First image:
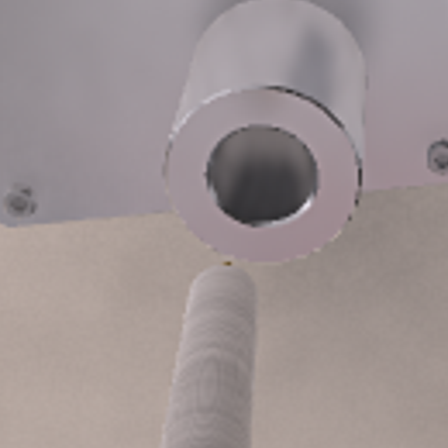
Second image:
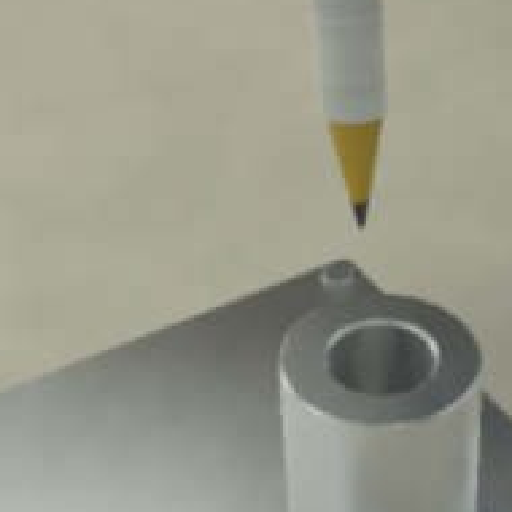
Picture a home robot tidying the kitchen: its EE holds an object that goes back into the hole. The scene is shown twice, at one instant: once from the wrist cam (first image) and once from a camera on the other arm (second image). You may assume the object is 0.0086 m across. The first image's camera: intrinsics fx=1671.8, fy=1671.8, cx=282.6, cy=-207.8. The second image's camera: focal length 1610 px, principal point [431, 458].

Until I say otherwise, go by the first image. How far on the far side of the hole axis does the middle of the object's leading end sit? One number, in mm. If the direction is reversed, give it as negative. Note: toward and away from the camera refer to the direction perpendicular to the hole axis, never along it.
0.6
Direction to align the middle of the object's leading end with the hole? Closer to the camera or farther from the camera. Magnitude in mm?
closer, 0.6 mm
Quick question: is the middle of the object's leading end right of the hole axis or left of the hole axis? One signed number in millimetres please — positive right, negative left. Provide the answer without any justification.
-2.6
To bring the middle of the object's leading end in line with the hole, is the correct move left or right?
right
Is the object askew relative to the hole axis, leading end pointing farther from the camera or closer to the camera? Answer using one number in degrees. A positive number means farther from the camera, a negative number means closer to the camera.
16
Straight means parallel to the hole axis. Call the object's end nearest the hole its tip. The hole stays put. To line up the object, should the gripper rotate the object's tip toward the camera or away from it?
Rotate the tip 16° toward the camera.
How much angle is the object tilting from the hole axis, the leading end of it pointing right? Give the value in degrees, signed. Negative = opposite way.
-1
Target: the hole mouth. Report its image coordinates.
[262, 177]
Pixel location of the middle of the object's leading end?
[227, 264]
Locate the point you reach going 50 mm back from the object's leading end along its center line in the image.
[211, 403]
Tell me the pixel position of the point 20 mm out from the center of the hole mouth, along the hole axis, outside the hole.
[250, 250]
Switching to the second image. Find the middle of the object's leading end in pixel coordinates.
[361, 227]
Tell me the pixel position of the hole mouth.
[381, 356]
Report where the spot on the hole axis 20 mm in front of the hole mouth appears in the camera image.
[380, 242]
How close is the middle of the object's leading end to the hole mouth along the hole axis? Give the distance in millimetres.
23.4 mm
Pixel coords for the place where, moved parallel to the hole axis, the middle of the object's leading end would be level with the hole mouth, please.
[364, 362]
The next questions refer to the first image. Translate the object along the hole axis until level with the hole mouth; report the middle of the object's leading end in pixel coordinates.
[243, 177]
